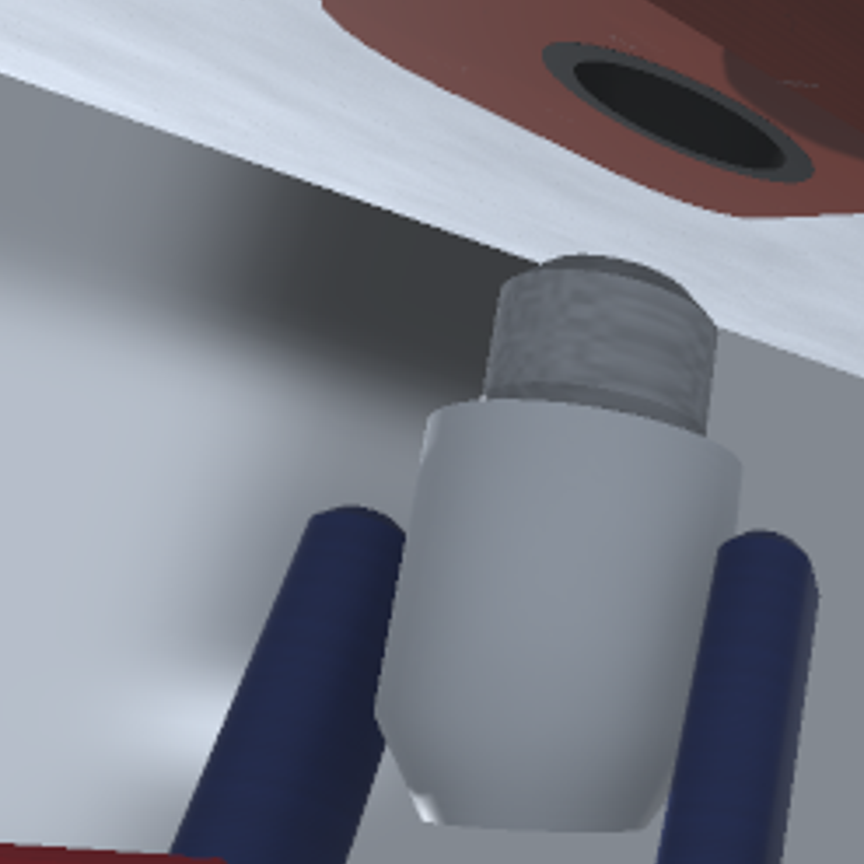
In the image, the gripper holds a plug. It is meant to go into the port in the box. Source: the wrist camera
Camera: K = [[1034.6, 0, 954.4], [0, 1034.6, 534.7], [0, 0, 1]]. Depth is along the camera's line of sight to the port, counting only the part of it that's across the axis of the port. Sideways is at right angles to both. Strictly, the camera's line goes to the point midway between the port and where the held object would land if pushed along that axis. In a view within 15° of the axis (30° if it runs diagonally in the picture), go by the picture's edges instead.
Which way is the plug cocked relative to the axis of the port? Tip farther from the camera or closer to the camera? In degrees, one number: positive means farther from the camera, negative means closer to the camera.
18
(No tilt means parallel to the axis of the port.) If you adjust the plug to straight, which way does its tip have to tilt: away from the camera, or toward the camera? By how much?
Toward the camera, 18 degrees
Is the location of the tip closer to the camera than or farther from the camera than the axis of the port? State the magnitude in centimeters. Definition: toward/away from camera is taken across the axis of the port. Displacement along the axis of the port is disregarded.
0.1 cm farther
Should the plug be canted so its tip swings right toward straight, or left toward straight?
Right
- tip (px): (616, 289)
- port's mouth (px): (683, 119)
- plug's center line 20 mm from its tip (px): (581, 525)
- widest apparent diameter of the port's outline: 232 px
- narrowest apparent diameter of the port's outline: 57 px
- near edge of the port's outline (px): (693, 89)
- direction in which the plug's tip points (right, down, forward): [0.06, -0.97, 0.22]
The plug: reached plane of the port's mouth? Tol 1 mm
no
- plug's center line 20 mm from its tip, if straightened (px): (539, 519)
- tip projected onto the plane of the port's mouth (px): (674, 117)
